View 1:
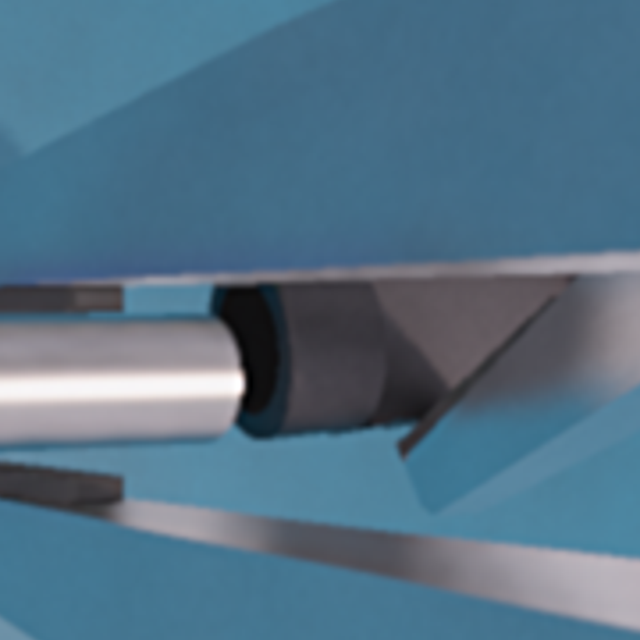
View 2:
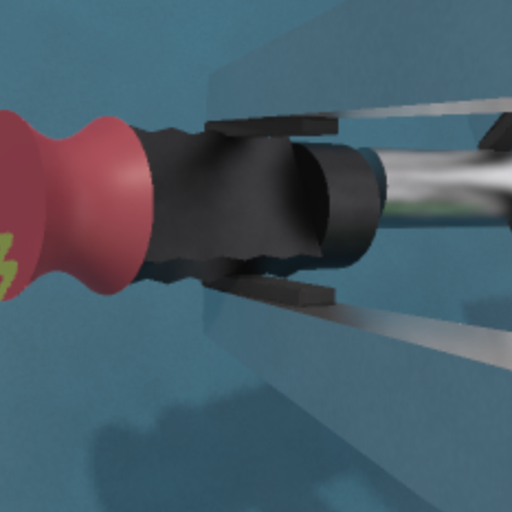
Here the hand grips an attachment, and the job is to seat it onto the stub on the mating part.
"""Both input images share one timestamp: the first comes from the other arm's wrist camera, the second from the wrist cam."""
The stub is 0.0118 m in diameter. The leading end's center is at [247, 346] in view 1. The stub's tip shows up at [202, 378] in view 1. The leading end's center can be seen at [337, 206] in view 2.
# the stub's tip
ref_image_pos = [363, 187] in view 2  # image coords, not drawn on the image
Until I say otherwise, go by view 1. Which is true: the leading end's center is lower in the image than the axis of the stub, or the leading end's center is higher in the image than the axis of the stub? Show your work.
Leading end at [247, 346], stub at [202, 378]
Gap along the axis ≈ 5.1 mm
Pushed straight on, it lands at [200, 347]
Its miss has a component of 31.4 px up in the image
Scale that way ≈ 11.02 px/mm
Offset = 31.4 / 11.02 = 2.8 mm
=> Higher
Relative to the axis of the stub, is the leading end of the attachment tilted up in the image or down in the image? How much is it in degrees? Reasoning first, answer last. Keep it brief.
Leading end at [247, 346]
20 mm back along its center line: [435, 327]
If it were straight, that would be at [419, 343]
The difference has a component of 15.4 px up in the image
At about 10.39 px/mm, that's 15.4 / 10.39 = 1.5 mm
Its rear end leans asin(1.5 / 20) = 4° that way, so its leading end points down in the image
=> Down, 4 deg
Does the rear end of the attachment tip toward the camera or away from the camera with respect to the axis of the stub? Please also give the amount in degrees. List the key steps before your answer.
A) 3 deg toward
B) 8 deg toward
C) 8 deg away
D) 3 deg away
Leading end at [247, 346]
20 mm back along its center line: [435, 327]
If it were straight, that would be at [419, 343]
The difference has a component of 18.3 px toward the camera
At about 6.83 px/mm, that's 18.3 / 6.83 = 2.7 mm
Its rear end leans asin(2.7 / 20) = 8° that way, so its leading end points away from the camera
=> B
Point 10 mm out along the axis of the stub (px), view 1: [293, 376]
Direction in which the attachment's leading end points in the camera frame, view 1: [-0.94, 0.09, -0.32]
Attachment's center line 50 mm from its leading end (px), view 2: [12, 205]
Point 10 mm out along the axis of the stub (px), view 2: [304, 187]
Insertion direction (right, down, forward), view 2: [0.87, 0.02, 0.48]
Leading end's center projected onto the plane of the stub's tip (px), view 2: [367, 206]
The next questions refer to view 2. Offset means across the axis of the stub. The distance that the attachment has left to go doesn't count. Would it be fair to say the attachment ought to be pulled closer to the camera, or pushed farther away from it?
pushed
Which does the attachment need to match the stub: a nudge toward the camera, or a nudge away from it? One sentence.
It needs a nudge away from the camera.
